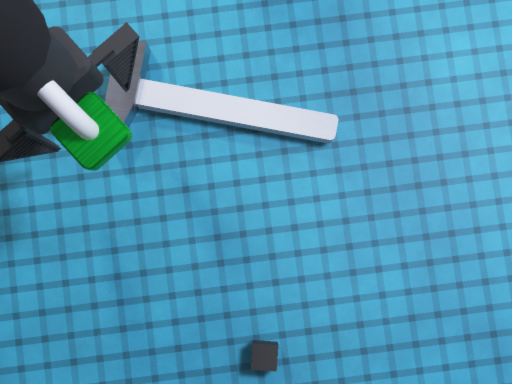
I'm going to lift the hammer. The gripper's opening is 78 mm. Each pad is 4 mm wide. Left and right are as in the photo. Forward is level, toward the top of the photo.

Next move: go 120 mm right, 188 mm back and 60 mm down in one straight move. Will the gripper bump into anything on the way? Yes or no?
No
